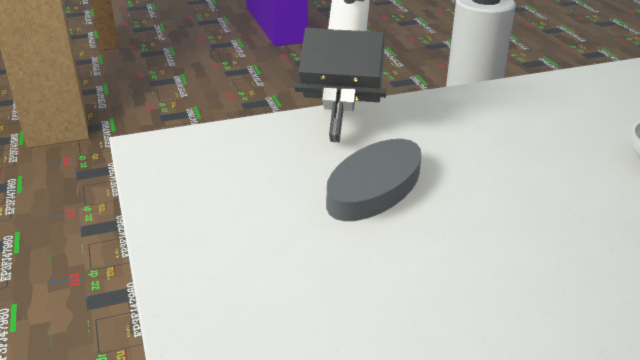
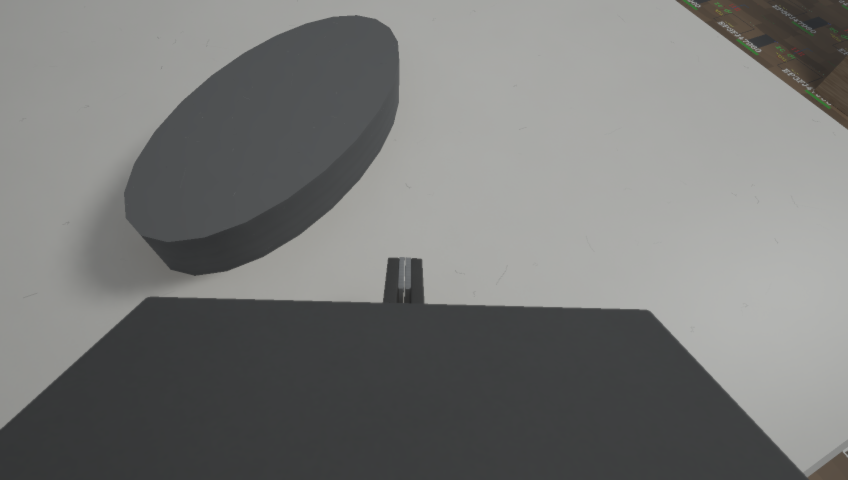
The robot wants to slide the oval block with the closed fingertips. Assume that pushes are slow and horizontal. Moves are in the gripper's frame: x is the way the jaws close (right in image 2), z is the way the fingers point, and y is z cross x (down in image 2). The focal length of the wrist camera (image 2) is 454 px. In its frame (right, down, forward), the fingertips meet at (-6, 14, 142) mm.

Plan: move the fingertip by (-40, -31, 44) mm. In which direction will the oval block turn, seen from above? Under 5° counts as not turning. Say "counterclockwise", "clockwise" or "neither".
neither
